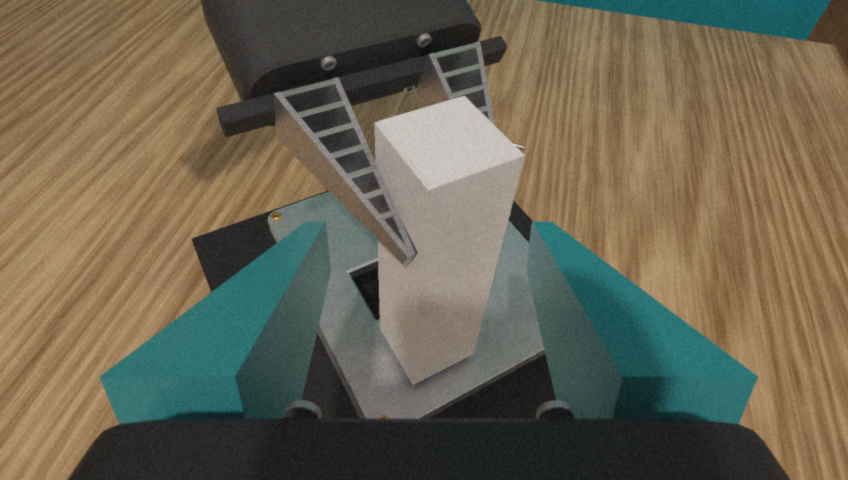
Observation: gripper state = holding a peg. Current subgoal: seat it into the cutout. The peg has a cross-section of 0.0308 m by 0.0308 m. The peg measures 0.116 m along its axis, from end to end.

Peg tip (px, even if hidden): [426, 342]
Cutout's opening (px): [390, 282]
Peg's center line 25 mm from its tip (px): [429, 312]
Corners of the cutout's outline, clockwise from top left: [348, 271], [403, 248], [433, 292], [376, 319]
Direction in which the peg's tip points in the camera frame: [-0.06, 0.64, 0.76]
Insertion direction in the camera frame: [-0.04, 0.64, 0.77]
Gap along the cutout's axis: 2.0 mm
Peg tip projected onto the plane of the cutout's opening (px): [426, 344]
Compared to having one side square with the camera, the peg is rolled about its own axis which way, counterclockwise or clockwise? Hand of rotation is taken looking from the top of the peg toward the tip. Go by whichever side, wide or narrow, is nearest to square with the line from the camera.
Counterclockwise
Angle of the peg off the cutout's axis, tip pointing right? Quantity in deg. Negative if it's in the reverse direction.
-1.1
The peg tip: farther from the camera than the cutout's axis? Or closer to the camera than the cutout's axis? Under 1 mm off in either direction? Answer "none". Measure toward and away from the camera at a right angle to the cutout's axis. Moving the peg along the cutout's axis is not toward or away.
Closer
